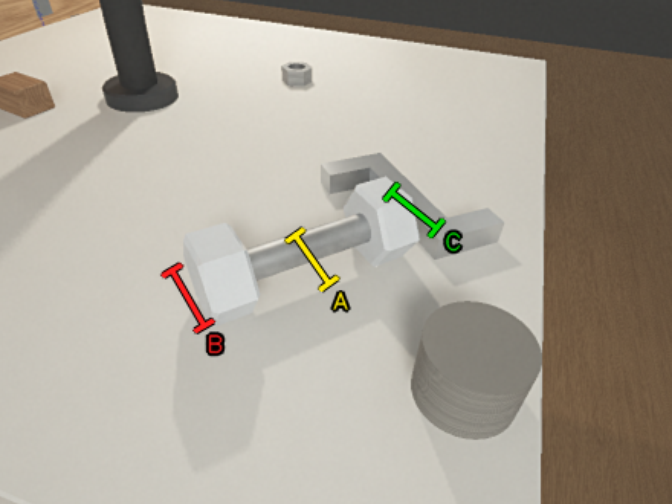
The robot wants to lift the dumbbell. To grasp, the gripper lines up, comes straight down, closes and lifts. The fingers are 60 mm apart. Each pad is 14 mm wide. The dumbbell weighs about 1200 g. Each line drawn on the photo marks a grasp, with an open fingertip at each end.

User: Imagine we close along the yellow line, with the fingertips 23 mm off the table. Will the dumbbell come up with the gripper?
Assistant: Yes.
